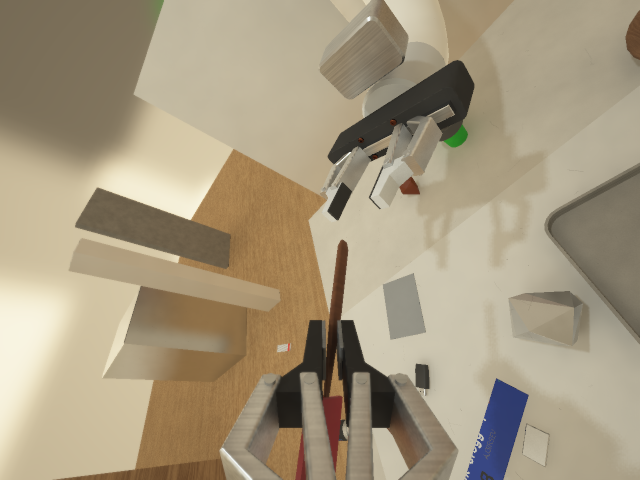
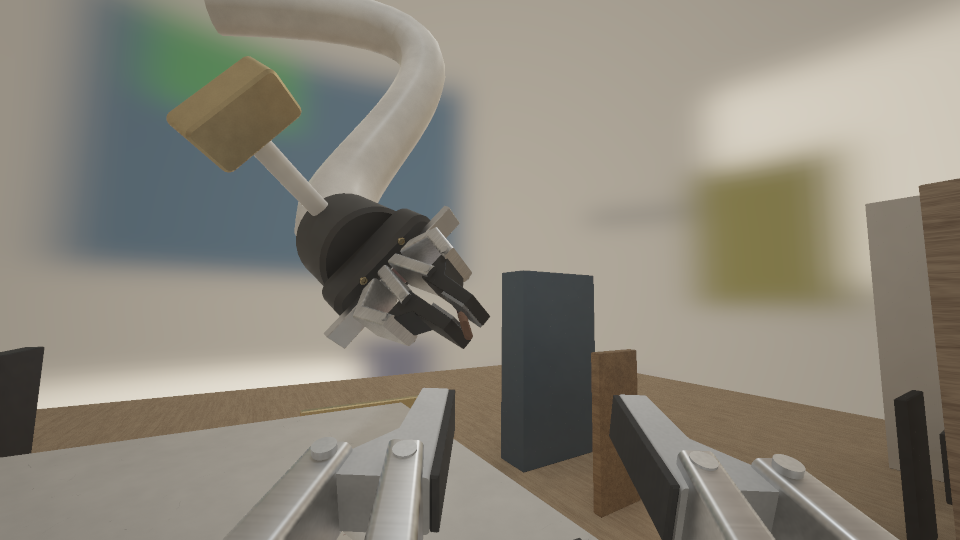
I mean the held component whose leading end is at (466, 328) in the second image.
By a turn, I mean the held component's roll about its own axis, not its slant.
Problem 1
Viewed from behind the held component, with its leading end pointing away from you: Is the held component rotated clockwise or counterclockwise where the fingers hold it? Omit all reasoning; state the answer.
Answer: counterclockwise
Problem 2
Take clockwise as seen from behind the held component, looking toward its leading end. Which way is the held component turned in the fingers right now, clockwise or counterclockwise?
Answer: counterclockwise
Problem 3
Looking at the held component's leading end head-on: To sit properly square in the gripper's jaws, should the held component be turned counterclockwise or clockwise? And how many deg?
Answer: 31.7° counterclockwise
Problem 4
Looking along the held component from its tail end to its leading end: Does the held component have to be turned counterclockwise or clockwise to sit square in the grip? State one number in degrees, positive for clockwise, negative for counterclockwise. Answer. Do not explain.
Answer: 31.7
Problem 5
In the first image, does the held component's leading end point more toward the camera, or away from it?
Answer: away
